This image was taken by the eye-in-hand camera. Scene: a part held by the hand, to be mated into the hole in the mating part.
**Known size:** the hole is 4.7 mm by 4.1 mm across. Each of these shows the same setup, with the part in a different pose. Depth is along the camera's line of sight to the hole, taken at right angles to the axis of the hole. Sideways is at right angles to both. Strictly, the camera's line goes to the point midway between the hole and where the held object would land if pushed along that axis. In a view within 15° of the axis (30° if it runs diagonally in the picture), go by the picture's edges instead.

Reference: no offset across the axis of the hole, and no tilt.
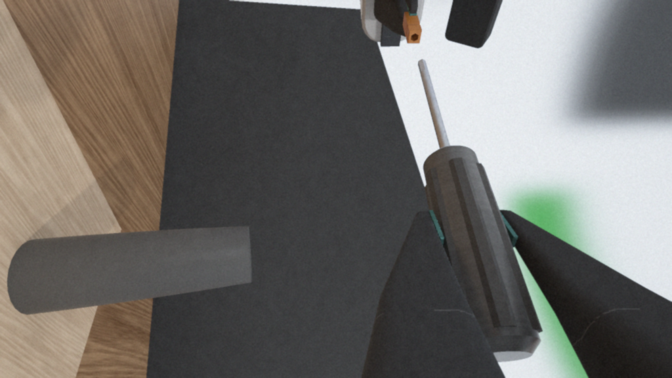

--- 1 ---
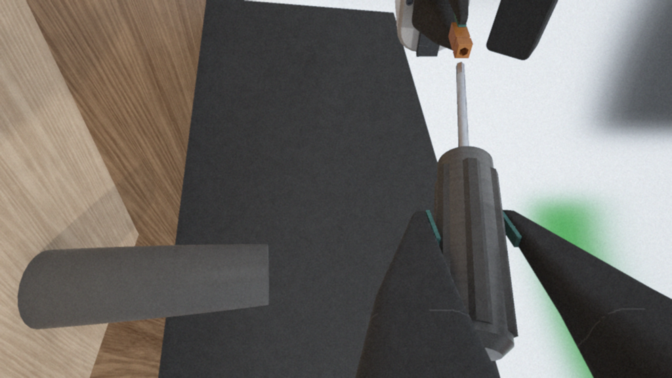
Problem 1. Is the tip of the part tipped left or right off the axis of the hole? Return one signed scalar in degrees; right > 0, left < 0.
+7
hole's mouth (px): (463, 51)

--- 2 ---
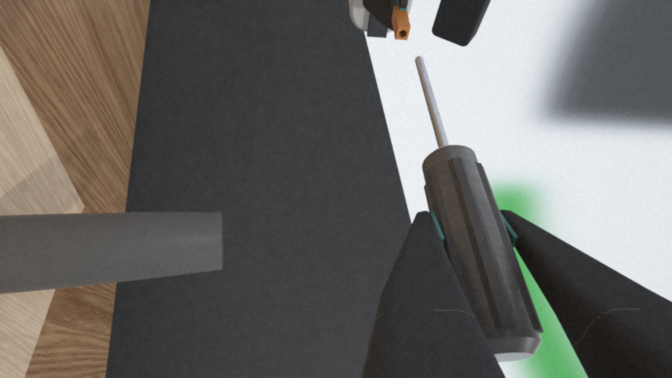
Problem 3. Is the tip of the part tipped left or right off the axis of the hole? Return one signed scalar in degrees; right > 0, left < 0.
-2
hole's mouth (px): (402, 33)

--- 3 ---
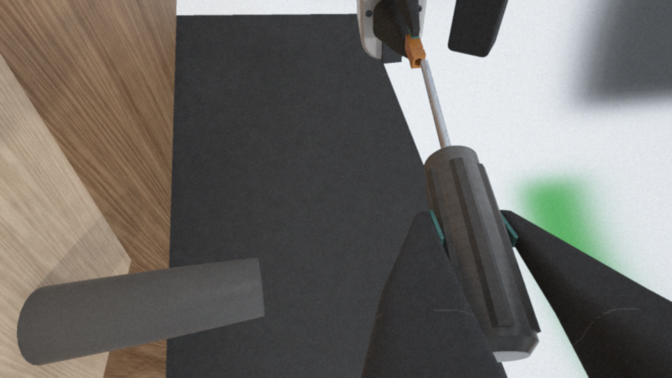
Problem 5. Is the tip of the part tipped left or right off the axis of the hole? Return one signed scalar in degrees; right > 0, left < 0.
+3
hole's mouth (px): (418, 62)
